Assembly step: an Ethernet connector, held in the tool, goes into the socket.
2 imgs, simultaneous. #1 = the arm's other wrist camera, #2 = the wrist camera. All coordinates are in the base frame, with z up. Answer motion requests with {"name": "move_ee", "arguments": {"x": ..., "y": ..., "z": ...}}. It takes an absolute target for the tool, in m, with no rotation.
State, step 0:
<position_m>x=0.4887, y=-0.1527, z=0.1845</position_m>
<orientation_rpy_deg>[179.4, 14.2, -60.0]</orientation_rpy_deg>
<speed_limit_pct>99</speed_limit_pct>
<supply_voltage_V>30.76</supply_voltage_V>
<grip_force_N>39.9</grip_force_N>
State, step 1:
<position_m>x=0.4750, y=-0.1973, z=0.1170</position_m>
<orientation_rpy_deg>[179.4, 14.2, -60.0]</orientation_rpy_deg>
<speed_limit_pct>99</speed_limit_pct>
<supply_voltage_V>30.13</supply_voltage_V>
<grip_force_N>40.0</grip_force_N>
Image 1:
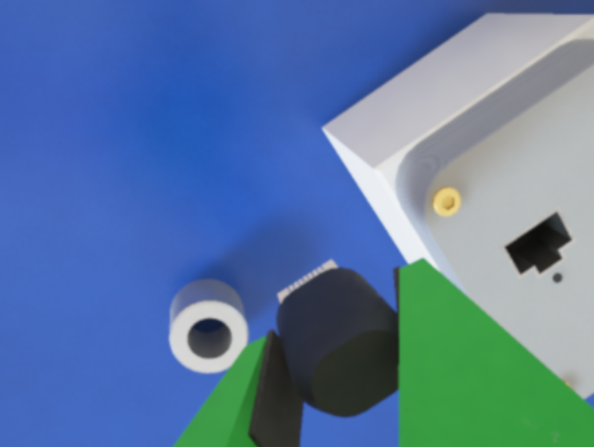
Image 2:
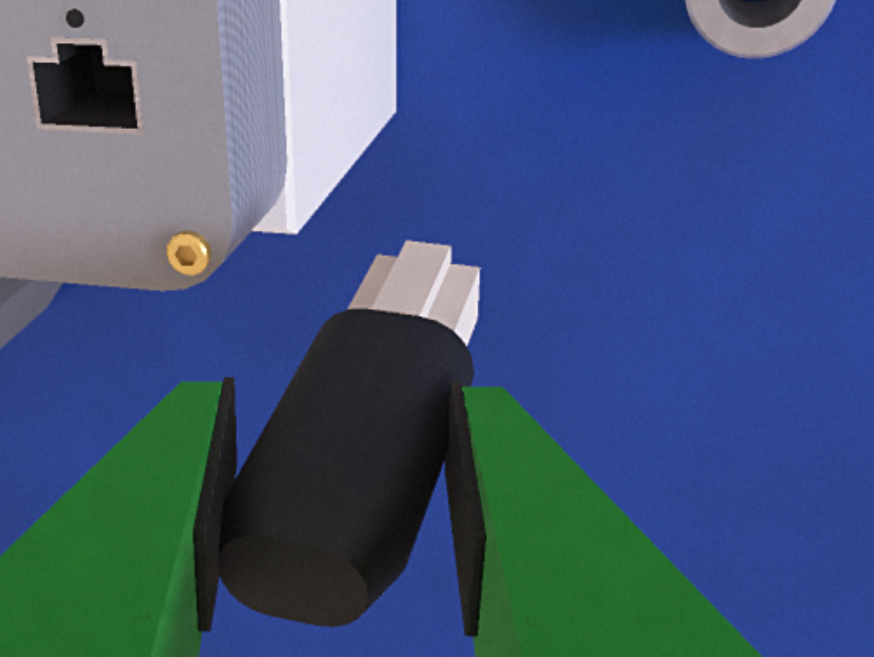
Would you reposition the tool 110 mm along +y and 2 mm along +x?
{"name": "move_ee", "arguments": {"x": 0.4770, "y": -0.0873, "z": 0.1170}}

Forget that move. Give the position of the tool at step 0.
x=0.4887, y=-0.1527, z=0.1845

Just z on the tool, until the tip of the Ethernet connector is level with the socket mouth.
{"name": "move_ee", "arguments": {"x": 0.4750, "y": -0.1973, "z": 0.1144}}
